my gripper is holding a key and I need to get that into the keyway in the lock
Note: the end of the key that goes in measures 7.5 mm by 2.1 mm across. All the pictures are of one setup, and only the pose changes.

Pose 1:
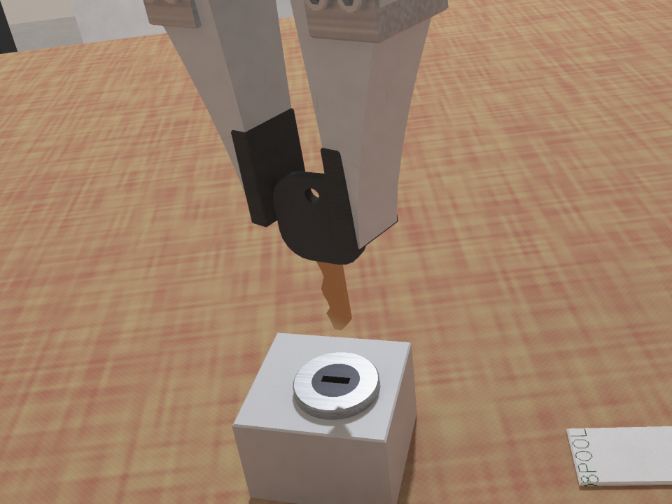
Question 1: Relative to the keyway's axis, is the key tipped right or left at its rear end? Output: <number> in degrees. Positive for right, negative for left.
-2
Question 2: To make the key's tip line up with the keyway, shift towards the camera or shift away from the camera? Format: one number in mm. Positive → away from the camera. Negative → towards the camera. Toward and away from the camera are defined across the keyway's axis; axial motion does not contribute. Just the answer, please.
-2.1
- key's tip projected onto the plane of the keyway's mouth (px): (346, 373)

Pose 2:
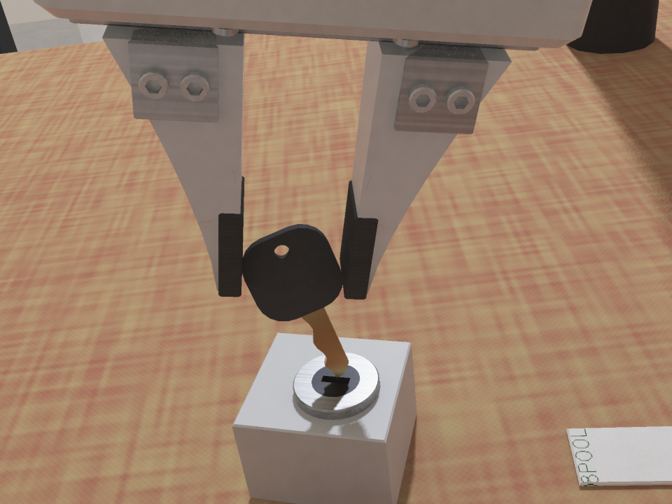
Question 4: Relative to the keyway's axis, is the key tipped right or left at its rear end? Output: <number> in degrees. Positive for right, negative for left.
-15
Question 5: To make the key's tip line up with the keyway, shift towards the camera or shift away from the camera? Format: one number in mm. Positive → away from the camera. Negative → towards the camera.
-0.4
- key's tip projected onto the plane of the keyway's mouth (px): (340, 378)

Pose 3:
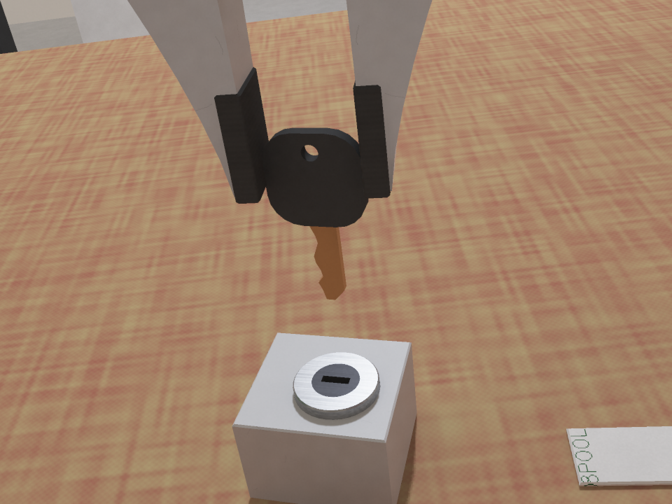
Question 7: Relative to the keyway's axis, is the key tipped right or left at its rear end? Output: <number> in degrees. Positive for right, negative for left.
0
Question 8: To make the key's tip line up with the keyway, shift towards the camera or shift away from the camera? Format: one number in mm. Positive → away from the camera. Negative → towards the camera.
4.5
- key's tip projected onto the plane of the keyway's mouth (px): (345, 389)

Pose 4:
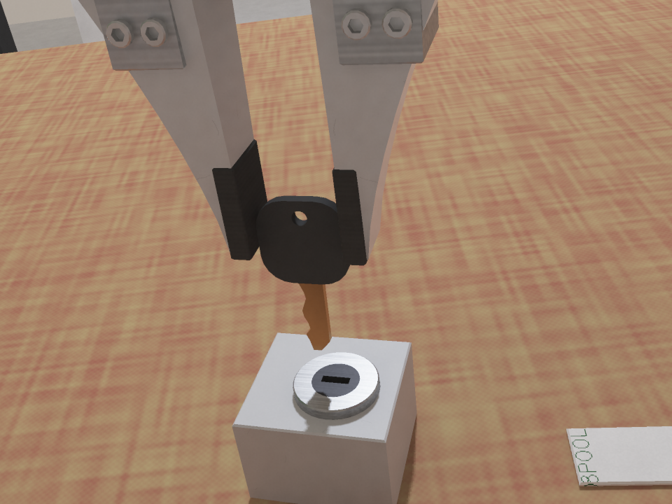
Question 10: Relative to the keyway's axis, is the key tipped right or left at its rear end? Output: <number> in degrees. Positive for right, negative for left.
1
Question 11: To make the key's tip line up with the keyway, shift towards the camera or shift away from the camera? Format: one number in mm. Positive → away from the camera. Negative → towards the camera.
-3.2
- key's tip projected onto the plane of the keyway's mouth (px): (322, 374)

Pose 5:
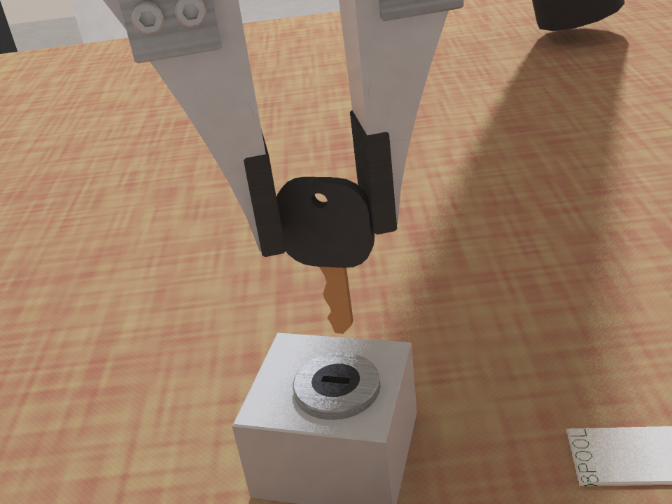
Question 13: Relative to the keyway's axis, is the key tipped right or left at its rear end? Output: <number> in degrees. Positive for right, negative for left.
0
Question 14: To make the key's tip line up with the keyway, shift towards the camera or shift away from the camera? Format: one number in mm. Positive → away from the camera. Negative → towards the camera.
-0.4
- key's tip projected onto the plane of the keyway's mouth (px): (346, 377)
